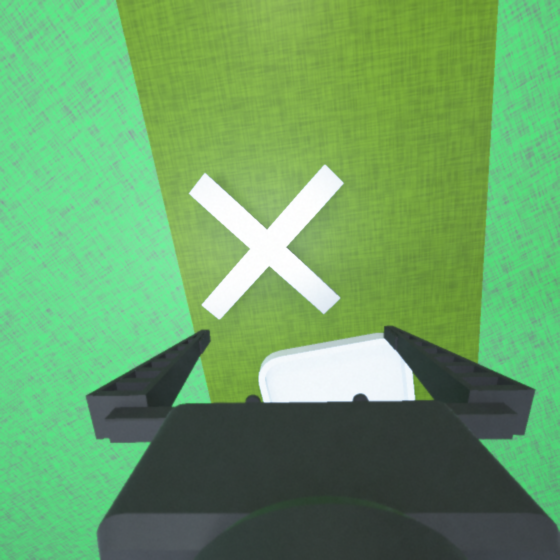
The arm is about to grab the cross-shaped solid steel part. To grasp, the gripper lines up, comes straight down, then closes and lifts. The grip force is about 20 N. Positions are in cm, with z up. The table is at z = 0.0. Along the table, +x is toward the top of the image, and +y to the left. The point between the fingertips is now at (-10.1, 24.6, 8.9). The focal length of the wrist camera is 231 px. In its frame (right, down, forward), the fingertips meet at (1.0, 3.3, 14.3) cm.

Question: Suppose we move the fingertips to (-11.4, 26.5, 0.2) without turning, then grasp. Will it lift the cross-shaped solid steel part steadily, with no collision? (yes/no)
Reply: no

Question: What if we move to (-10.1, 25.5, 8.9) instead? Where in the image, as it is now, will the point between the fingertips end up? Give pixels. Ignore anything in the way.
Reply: (281, 333)

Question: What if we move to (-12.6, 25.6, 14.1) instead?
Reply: (276, 444)

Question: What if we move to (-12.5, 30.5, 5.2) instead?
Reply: (219, 339)
